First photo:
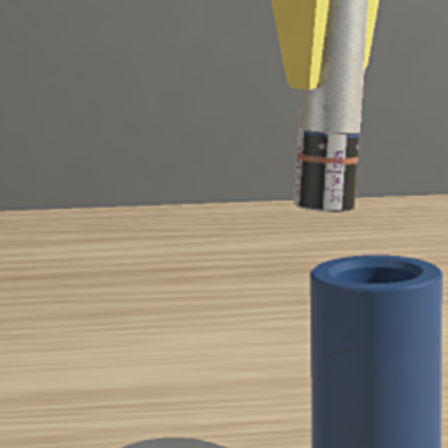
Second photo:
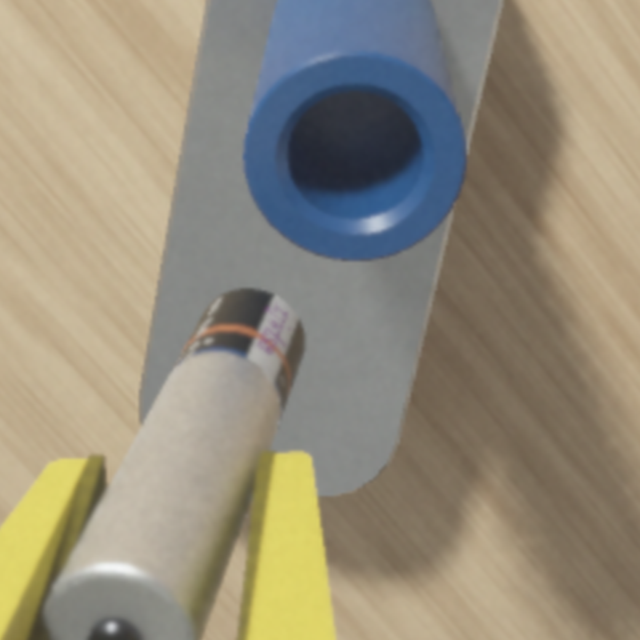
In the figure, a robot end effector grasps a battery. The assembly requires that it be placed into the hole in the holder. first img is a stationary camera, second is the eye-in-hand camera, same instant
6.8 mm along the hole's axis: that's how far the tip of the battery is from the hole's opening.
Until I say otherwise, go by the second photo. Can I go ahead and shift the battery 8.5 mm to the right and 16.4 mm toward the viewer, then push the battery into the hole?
No. Swing the battery's tail end 8° to the right, pivoting on its tip. Then make that move, and slide it straight in.
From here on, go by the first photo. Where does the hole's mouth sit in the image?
[376, 271]
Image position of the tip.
[324, 208]
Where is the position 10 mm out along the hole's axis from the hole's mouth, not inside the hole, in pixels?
[376, 212]
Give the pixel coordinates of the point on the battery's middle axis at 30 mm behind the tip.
[335, 34]
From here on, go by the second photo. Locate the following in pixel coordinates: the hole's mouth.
[355, 160]
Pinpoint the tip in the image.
[252, 336]
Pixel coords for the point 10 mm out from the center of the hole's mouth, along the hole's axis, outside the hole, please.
[355, 197]
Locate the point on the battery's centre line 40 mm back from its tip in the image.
[135, 599]
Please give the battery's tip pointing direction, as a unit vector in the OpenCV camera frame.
[0.13, -0.28, 0.95]
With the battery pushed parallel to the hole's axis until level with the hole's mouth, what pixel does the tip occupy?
[257, 305]
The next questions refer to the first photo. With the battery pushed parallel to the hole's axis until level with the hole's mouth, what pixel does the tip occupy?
[324, 246]
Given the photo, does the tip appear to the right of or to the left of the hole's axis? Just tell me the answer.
left
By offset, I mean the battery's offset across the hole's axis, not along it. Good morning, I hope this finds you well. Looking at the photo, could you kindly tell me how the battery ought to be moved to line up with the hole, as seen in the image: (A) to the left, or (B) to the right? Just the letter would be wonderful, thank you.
B
